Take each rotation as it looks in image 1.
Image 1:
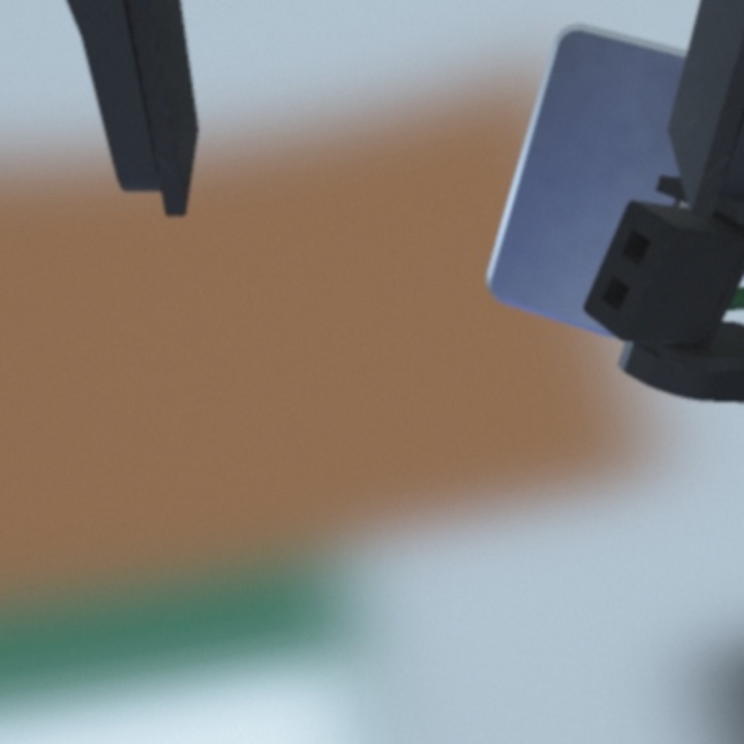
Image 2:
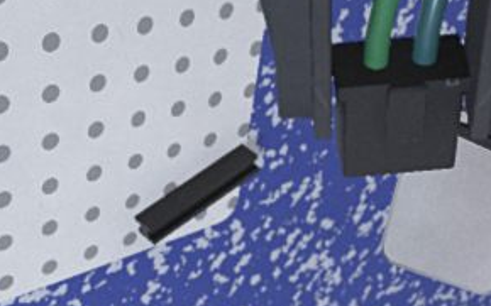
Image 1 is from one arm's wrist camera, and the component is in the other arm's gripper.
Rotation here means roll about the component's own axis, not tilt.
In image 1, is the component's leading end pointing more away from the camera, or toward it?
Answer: Toward
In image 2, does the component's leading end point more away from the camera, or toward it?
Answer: Away
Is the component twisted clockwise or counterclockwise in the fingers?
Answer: Clockwise
